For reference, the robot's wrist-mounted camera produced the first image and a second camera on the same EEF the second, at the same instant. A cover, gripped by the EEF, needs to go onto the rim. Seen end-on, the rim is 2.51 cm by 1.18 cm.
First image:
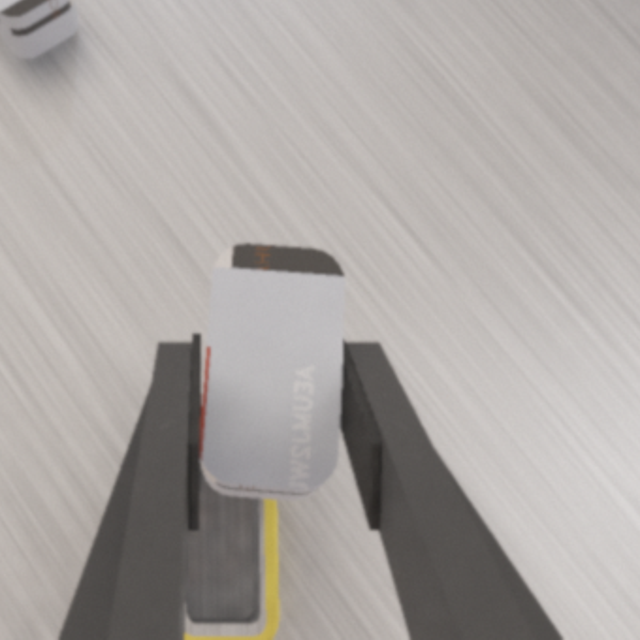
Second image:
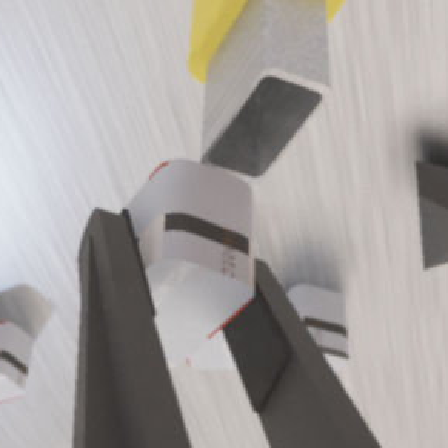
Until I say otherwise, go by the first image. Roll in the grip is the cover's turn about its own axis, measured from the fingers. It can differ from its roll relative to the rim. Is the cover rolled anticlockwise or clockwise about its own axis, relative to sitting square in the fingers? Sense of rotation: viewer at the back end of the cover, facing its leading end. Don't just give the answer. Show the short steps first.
Across its leading end, its midline runs from (207, 382) to (327, 392)
Square in the fingers, that would run from (207, 387) to (327, 387)
So it's rolled about 5° clockwise
Answer: Clockwise

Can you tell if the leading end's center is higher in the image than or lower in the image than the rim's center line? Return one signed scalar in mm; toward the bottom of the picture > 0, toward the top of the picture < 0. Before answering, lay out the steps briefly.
Leading end at (267, 387), rim at (223, 540)
Gap along the axis ≈ 6.4 mm
Pushed straight on, it lands at (265, 394)
Its miss has a component of 146.0 px toward the top of the picture
Scale that way ≈ 7.1 px/mm
Offset = 146.0 / 7.1 = 20.6 mm
Answer: -20.6

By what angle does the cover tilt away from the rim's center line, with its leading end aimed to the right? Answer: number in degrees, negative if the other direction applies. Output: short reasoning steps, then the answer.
Leading end at (267, 387)
20 mm back along its center line: (273, 362)
If it were straight, that would be at (276, 363)
The difference has a component of 3.1 px to the left
At about 7.82 px/mm, that's 3.1 / 7.82 = 0.4 mm
Its back end leans asin(0.4 / 20) = 1° that way, so its leading end points to the right
Answer: 1

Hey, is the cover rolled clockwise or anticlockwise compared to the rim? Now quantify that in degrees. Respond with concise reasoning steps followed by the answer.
Across its leading end, its midline runs from (207, 382) to (327, 392)
Matched to the rim, that would run from (207, 387) to (327, 387)
So it's rolled about 5° clockwise
Answer: Clockwise, 5 degrees

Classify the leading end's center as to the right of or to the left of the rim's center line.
Right

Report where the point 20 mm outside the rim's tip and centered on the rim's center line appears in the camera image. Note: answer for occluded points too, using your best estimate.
(226, 535)

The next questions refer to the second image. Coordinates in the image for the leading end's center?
(172, 219)

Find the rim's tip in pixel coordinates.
(262, 129)

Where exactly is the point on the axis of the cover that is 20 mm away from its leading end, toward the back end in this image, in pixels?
(166, 314)

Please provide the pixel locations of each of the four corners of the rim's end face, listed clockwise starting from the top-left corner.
(265, 64), (335, 89), (258, 186), (196, 165)

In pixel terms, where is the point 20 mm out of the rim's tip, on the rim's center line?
(261, 223)

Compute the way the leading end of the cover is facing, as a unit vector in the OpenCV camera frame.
[0.15, -0.76, 0.63]

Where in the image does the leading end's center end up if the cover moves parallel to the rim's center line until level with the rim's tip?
(175, 191)

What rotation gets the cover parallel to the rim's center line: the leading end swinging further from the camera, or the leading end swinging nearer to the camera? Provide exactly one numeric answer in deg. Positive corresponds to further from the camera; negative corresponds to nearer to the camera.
1

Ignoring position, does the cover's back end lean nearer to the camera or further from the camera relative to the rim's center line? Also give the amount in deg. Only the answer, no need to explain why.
Further, 1 degree

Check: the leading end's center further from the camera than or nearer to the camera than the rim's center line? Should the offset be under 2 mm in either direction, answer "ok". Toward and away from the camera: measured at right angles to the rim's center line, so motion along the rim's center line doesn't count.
Further

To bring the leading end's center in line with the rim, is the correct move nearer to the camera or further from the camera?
Nearer

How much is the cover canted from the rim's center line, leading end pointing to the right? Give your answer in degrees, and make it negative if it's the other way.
-1

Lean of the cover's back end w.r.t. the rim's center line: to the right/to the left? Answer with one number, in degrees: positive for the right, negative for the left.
1
